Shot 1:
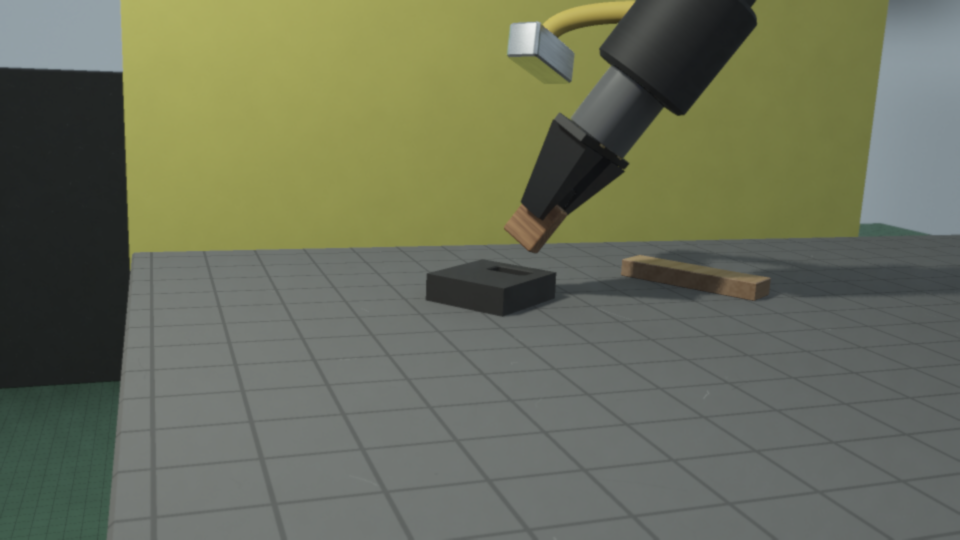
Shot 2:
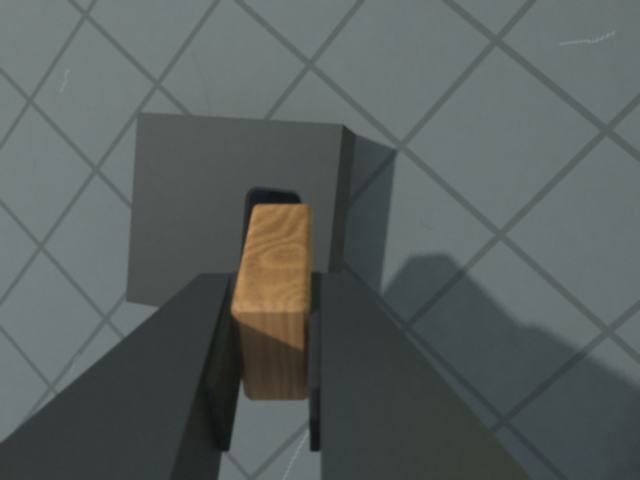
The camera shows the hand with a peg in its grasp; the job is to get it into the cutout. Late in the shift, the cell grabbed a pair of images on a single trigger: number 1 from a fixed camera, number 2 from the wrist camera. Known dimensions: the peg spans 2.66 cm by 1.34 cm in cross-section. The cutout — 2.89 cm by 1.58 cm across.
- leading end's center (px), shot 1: (519, 241)
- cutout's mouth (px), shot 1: (510, 270)
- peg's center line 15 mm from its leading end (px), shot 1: (533, 223)
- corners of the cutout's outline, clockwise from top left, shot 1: (485, 269), (498, 265), (535, 272), (522, 275)
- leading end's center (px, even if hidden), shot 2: (285, 248)
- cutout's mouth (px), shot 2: (269, 241)
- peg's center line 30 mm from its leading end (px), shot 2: (275, 342)
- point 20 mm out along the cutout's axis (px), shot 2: (239, 247)
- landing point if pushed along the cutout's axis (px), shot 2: (307, 243)
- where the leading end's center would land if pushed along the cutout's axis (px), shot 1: (518, 267)
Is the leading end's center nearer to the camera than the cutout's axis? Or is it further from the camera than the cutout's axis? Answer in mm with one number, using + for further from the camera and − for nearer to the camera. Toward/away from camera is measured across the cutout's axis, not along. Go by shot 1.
9.8
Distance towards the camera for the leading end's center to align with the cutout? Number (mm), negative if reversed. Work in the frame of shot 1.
9.8
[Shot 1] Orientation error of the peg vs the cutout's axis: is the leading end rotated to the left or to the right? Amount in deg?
left, 35 deg
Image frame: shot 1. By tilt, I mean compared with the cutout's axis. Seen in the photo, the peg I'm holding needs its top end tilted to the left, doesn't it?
Yes
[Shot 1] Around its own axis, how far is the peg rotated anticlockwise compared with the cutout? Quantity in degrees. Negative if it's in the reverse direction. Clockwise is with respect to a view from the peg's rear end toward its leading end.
1
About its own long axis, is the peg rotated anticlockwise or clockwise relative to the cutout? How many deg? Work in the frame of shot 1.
anticlockwise, 1 deg
